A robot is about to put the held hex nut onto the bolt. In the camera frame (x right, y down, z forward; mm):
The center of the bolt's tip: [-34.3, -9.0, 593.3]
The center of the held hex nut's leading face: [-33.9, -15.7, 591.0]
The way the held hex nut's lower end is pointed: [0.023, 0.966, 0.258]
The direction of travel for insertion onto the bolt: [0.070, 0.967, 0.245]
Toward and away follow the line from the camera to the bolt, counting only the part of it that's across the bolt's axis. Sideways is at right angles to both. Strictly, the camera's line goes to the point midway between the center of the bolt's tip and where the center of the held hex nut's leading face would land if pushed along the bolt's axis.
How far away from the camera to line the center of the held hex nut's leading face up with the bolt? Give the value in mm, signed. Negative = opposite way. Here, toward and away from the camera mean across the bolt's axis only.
0.6
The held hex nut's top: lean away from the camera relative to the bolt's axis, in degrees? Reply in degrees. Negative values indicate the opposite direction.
-1
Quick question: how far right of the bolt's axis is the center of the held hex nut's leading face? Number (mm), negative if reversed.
0.8
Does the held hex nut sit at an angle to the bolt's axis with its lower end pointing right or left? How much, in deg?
Left, 3 degrees
